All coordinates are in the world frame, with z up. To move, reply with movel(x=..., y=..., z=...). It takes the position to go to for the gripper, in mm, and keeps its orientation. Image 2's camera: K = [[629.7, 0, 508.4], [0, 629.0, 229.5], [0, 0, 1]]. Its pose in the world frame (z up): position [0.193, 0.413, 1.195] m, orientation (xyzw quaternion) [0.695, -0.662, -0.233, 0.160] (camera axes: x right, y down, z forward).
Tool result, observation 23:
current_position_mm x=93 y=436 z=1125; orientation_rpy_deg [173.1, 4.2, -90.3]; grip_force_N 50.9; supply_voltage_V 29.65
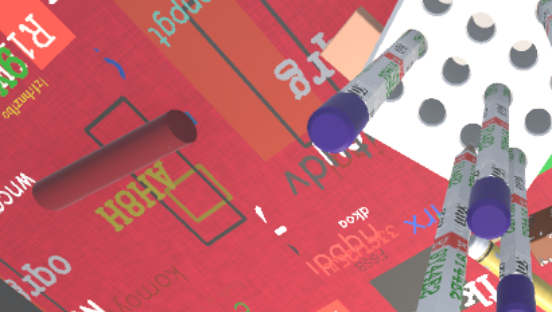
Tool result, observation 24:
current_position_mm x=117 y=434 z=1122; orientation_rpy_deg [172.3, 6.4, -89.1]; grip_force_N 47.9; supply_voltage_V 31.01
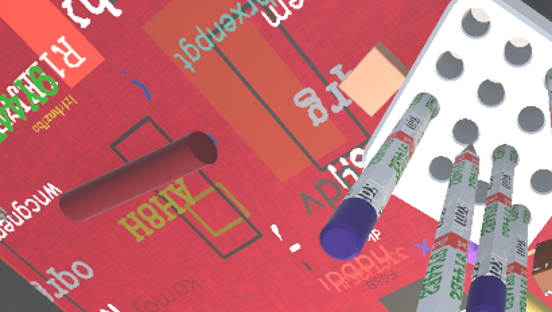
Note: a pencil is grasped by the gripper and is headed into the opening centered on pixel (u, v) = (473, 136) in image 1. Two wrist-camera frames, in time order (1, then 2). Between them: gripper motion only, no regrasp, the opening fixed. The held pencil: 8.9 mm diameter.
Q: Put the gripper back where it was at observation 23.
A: movel(x=93, y=436, z=1125)
